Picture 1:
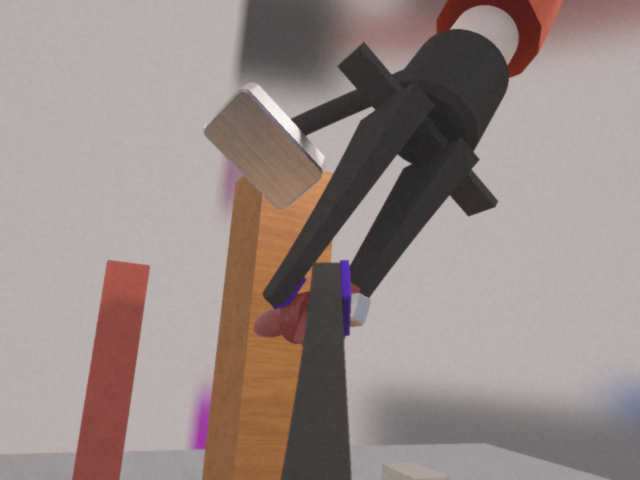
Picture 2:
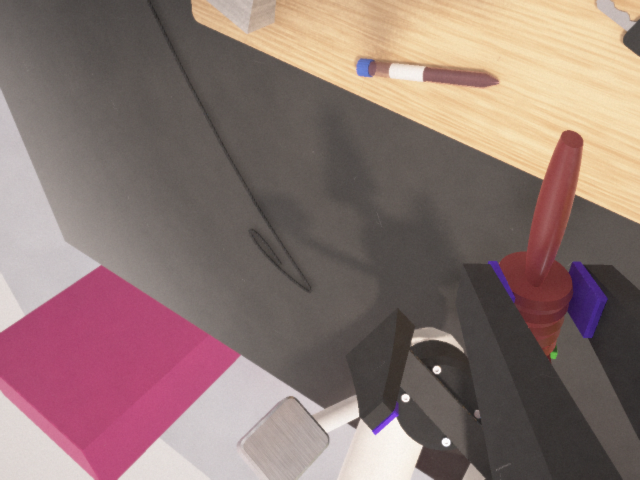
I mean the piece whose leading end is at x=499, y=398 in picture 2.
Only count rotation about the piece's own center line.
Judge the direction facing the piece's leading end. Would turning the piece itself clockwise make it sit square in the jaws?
yes

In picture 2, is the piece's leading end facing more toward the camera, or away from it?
away

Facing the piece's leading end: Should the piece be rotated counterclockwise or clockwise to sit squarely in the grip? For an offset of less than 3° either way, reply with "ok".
clockwise
